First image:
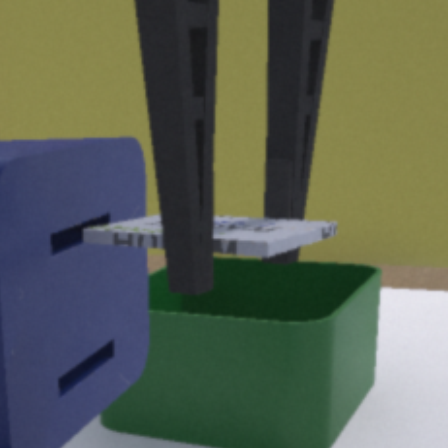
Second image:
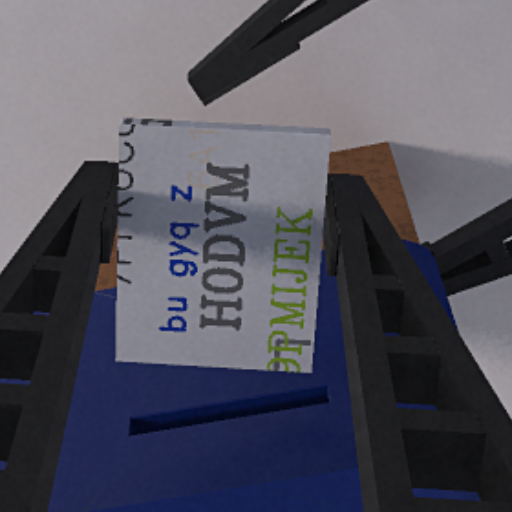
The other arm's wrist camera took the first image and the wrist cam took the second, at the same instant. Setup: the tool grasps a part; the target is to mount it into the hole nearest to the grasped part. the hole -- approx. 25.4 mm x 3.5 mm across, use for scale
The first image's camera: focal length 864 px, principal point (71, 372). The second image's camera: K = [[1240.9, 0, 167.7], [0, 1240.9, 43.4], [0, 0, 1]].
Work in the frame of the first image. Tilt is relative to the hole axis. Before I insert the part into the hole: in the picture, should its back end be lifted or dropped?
Lifted

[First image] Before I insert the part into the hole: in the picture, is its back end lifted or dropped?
Dropped

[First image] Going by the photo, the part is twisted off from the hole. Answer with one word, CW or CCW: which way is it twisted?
CW

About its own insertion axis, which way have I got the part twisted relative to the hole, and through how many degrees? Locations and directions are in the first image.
Clockwise, through 2 degrees.

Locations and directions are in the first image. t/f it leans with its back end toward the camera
true

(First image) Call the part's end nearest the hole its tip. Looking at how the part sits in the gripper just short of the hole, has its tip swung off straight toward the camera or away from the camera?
Its tip has swung 14° away from the camera.

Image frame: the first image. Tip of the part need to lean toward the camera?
Yes

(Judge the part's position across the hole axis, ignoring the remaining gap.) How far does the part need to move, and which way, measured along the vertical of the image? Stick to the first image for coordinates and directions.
1 mm toward the bottom

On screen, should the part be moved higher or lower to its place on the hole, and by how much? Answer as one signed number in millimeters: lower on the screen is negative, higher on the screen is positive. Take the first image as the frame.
-1 mm
